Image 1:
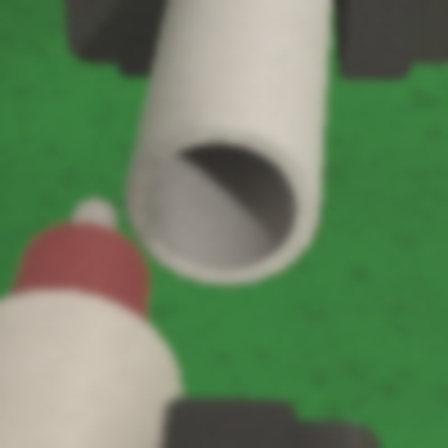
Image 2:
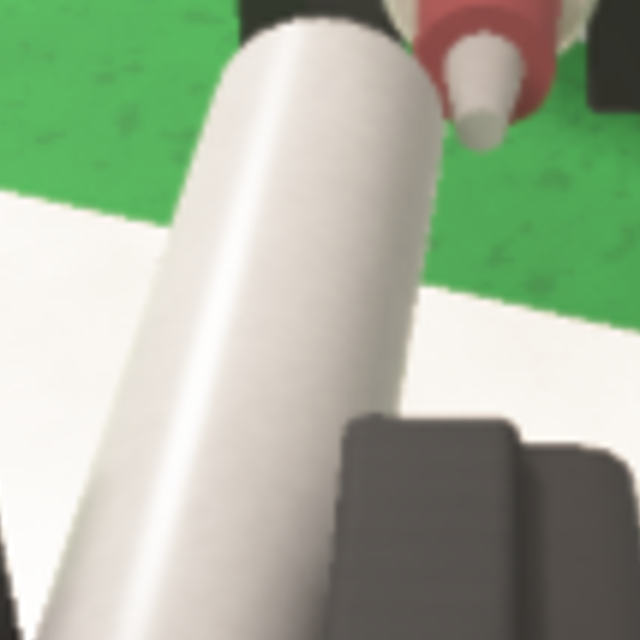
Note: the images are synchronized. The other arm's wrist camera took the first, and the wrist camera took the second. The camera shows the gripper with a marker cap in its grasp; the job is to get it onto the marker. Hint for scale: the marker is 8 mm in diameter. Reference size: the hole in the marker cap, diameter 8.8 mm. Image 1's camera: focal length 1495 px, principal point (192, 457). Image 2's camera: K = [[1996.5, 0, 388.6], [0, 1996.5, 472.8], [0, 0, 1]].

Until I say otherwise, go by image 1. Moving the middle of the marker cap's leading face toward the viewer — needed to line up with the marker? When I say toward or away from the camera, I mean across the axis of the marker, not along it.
no
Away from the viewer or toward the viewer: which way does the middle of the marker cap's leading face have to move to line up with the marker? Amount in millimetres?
1.6 mm away
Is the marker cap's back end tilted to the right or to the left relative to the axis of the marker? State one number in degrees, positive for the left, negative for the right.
-2
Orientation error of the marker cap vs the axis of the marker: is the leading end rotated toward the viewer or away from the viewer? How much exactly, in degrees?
1 degree away
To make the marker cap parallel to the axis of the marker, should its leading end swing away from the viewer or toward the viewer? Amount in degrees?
1 degree toward
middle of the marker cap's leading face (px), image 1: (221, 208)
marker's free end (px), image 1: (95, 217)
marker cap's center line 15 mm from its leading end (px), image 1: (239, 77)
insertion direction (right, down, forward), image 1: [-0.06, 0.68, -0.74]
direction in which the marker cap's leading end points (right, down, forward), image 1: [-0.09, 0.68, -0.72]
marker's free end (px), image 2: (480, 130)
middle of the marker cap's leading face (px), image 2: (330, 121)
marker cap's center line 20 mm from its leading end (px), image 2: (266, 376)
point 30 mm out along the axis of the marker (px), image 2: (451, 562)
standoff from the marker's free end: 0.4 mm
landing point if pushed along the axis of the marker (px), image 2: (330, 117)
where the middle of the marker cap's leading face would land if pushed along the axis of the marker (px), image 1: (220, 211)
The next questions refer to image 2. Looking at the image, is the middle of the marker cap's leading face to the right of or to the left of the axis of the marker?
left
